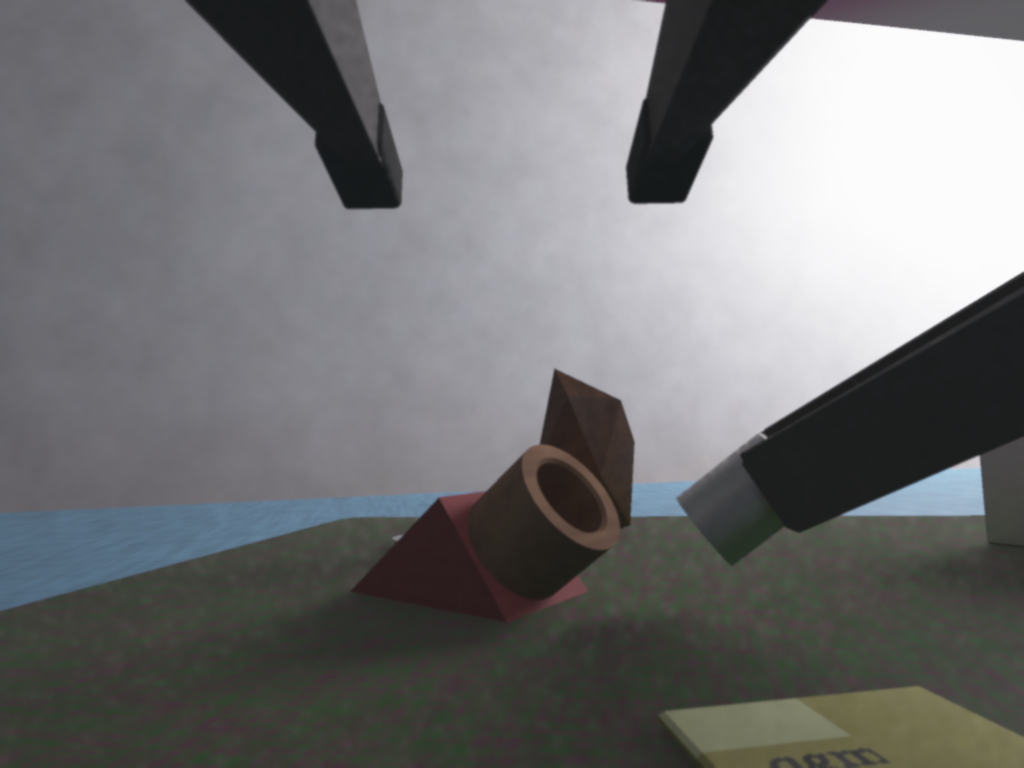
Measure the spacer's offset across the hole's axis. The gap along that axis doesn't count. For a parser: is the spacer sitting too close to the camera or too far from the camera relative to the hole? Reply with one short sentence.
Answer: It is too far from the camera.
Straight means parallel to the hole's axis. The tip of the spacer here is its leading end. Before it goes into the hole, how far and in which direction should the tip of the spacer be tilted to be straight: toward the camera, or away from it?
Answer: 19° away from the camera
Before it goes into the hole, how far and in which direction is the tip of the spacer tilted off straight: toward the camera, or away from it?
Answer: 19° toward the camera
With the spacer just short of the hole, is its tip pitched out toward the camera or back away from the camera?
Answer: Out toward the camera
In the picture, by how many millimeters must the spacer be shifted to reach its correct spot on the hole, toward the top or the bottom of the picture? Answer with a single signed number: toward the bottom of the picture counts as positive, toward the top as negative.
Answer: -22 mm
